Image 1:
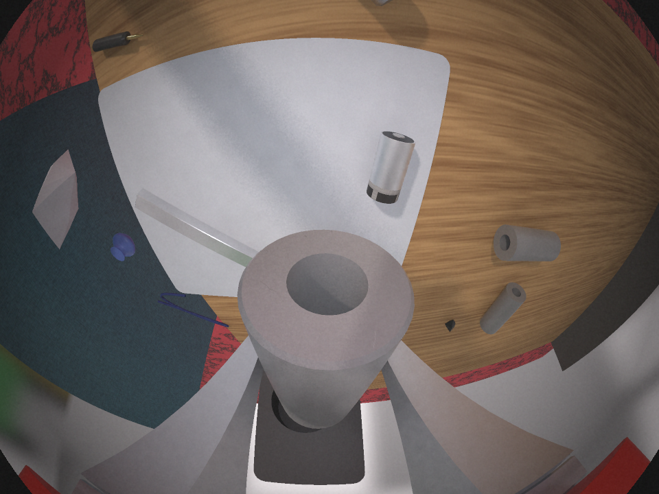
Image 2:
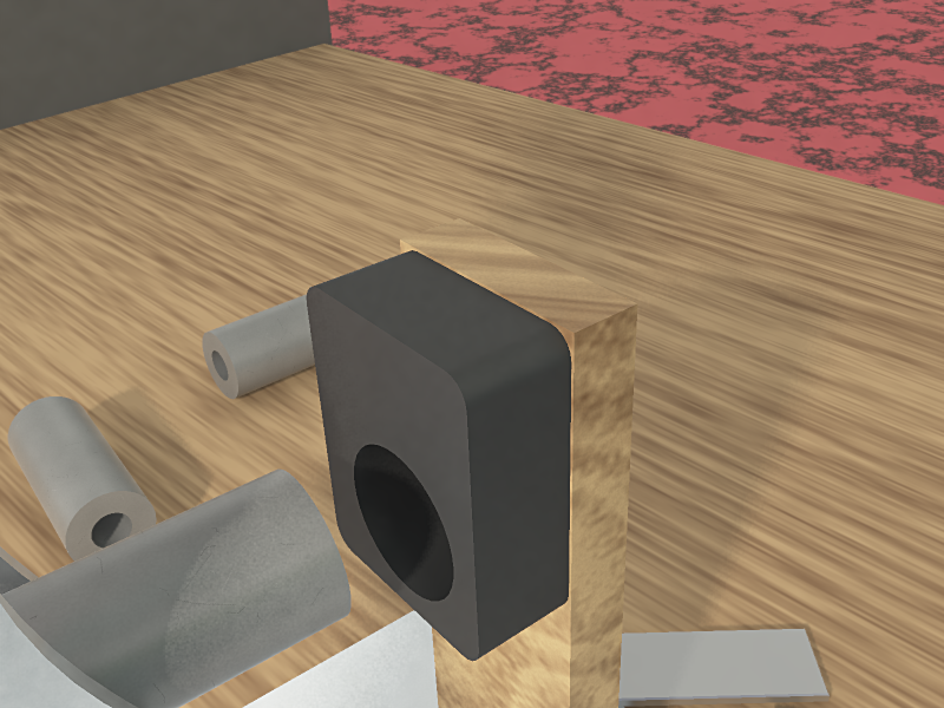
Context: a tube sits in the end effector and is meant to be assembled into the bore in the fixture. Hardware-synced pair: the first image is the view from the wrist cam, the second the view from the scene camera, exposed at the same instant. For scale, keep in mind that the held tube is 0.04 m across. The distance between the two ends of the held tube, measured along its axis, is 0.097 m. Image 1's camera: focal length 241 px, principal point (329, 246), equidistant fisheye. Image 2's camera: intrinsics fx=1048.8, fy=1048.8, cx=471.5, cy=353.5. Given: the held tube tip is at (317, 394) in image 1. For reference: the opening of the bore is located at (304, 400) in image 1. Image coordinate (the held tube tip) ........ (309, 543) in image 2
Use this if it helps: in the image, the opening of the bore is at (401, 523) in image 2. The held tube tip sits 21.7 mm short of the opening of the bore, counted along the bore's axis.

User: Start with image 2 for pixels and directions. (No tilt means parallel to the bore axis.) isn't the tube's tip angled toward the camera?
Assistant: yes

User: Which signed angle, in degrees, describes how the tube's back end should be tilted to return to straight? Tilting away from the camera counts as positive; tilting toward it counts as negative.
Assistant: -4°

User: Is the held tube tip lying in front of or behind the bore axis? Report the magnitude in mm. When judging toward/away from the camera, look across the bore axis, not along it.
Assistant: Behind, 5.8 mm

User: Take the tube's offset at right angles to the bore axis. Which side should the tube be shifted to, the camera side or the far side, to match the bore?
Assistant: The camera side, 5.8 mm.

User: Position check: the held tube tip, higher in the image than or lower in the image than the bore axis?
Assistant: Higher

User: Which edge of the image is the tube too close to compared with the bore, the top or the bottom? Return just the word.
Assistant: top

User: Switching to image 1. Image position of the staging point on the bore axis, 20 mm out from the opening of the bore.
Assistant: (302, 394)

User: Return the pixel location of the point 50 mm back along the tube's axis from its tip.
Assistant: (320, 362)

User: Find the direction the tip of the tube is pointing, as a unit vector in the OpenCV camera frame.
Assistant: [-0.07, 0.76, 0.65]

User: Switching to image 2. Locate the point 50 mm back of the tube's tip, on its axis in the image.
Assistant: (113, 641)

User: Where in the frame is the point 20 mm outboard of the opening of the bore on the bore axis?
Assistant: (333, 558)

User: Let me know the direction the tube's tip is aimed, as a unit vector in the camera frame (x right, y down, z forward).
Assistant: [0.81, -0.36, 0.46]

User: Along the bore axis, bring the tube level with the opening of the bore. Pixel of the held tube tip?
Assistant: (382, 505)

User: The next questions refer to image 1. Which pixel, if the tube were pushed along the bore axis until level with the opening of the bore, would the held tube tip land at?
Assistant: (318, 401)

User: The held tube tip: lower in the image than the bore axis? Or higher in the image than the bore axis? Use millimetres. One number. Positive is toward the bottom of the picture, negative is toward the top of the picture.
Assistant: 0.2
